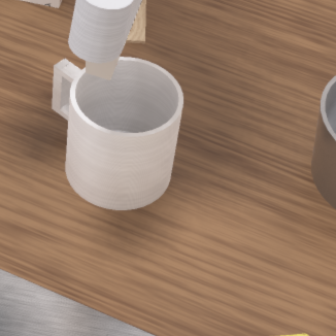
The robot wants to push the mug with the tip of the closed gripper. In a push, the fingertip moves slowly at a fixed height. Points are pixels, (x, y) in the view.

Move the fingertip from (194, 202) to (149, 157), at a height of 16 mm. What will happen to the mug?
It slides, and turns counterclockwise by about 20° (seen from above).
